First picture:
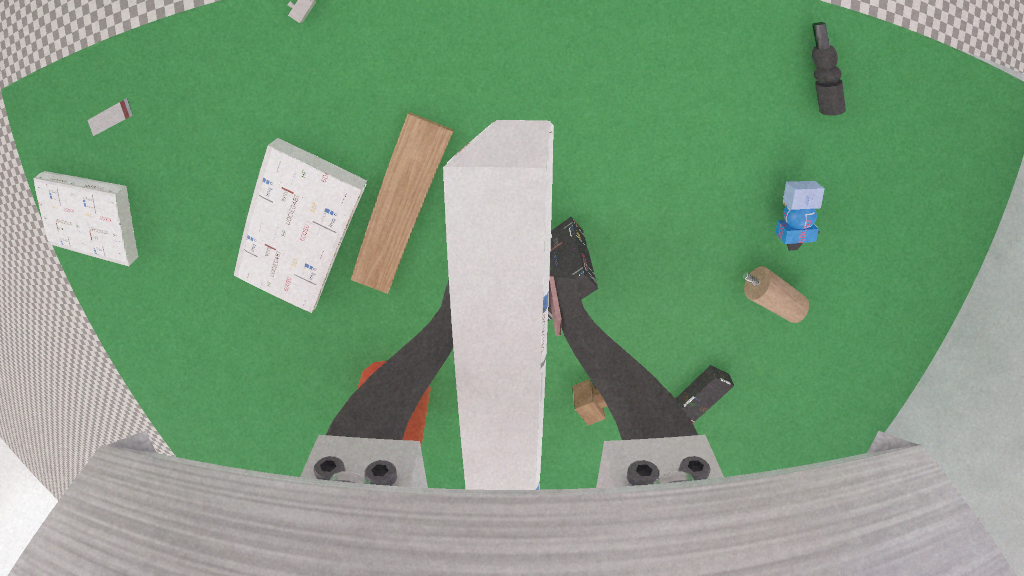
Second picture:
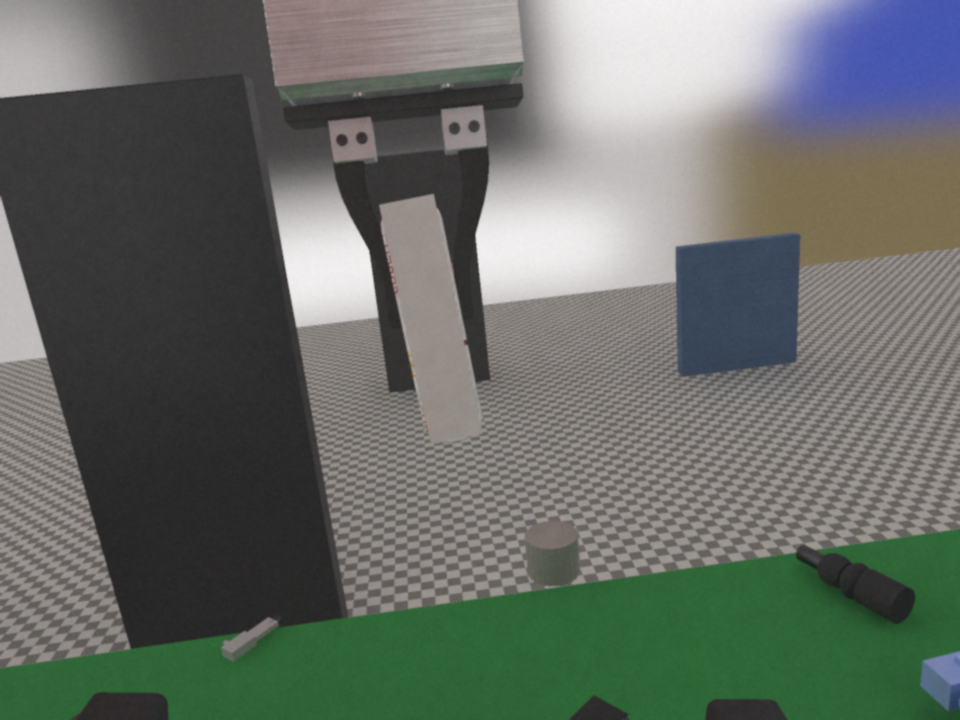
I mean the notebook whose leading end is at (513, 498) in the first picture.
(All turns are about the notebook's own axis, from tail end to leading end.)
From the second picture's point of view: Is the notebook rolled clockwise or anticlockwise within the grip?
Anticlockwise
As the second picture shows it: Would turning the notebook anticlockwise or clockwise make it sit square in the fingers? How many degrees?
4.9° clockwise
